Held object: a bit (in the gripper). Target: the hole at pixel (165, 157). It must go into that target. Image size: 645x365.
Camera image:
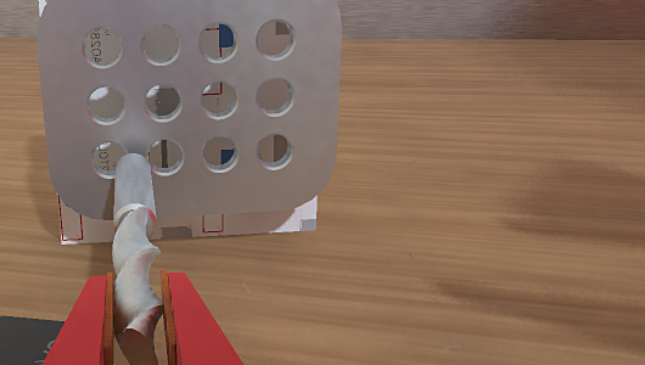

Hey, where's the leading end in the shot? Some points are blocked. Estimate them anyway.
(133, 169)
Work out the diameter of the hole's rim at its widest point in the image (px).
35
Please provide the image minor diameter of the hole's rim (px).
33
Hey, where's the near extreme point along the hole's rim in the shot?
(163, 140)
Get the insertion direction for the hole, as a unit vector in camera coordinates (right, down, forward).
[-0.06, -0.34, 0.94]
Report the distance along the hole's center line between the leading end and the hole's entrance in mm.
7.2 mm
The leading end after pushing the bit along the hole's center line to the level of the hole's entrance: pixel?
(132, 162)
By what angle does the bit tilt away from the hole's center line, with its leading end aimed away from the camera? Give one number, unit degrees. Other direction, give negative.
1
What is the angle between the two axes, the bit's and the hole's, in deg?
1
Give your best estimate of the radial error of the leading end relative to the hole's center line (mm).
10.4
